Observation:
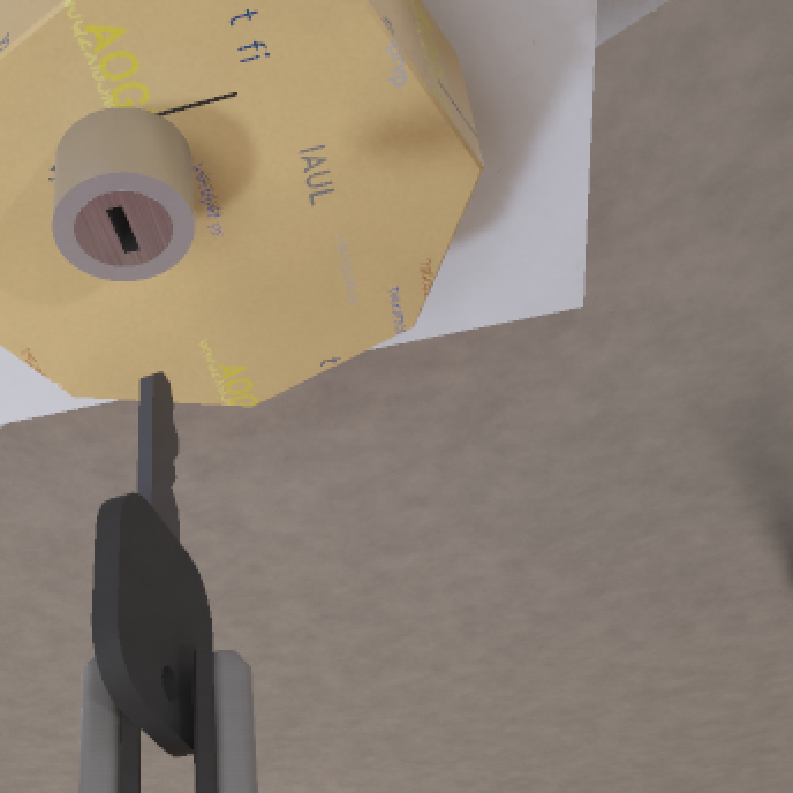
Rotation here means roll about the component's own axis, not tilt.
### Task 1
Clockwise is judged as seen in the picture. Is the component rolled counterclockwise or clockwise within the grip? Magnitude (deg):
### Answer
Counterclockwise, 25°
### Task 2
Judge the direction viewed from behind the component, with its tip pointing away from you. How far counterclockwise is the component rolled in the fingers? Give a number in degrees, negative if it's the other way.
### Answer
25
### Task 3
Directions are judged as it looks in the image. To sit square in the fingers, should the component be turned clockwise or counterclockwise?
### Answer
Clockwise
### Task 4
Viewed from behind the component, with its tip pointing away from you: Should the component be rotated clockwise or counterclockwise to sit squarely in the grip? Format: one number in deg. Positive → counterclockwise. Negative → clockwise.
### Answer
-25
